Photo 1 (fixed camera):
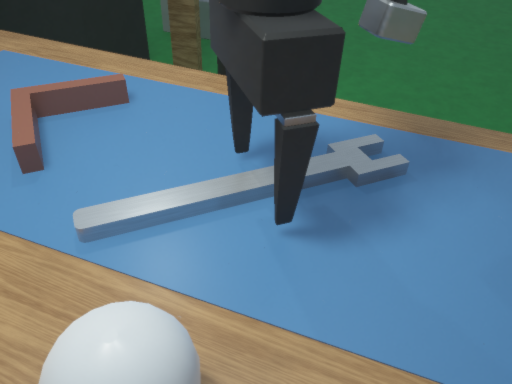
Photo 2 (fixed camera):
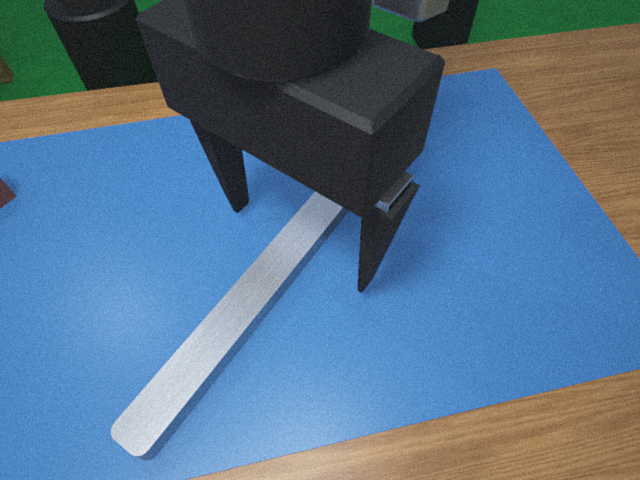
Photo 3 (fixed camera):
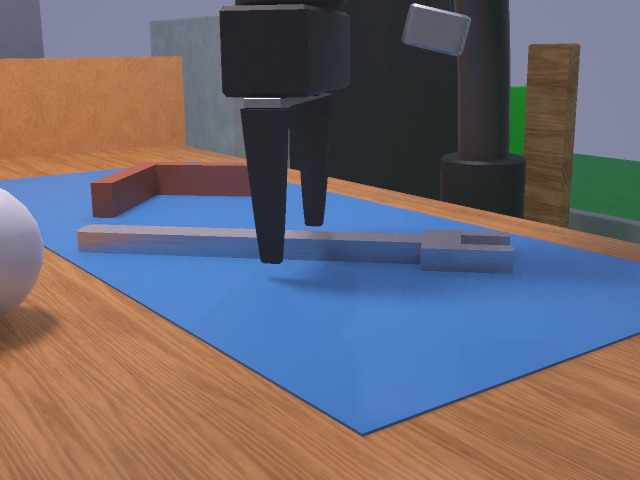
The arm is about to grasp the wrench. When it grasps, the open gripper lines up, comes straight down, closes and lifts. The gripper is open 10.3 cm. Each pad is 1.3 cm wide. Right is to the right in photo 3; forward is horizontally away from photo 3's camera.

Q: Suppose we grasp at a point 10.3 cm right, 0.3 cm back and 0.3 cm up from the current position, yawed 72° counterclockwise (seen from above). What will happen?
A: It slips out of the fingers as they lift.
